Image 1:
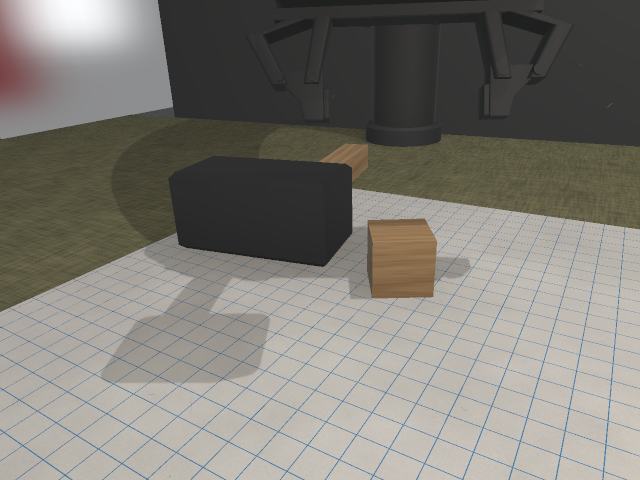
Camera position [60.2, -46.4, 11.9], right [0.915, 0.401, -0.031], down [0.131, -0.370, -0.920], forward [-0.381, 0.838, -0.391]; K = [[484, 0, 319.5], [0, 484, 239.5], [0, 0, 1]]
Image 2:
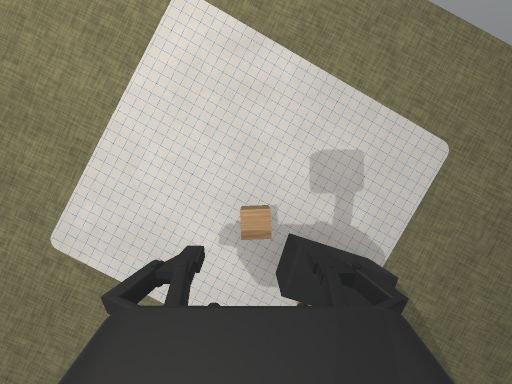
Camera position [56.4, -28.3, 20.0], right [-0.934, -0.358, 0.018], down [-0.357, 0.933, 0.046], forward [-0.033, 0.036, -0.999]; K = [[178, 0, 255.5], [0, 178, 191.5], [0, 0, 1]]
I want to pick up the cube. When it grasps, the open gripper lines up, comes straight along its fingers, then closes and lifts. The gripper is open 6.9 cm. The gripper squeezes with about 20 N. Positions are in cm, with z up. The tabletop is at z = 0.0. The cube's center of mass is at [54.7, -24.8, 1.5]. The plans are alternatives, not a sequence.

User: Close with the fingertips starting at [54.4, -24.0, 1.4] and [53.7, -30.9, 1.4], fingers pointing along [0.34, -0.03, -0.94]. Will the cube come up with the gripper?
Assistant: No

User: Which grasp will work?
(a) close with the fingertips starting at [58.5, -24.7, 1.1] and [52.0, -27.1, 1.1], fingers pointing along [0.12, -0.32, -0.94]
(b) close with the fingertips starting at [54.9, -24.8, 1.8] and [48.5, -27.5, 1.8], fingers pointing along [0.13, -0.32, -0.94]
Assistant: (a)

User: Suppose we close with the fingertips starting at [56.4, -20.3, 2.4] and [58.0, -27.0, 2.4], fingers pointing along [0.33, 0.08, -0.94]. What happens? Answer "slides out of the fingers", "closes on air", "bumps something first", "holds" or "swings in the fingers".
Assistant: closes on air

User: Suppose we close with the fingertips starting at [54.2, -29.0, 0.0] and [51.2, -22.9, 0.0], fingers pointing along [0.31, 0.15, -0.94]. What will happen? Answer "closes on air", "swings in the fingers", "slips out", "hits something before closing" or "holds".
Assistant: hits something before closing

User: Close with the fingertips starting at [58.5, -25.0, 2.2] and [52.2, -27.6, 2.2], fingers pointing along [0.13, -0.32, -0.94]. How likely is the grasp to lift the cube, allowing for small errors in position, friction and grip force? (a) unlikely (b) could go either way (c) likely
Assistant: c
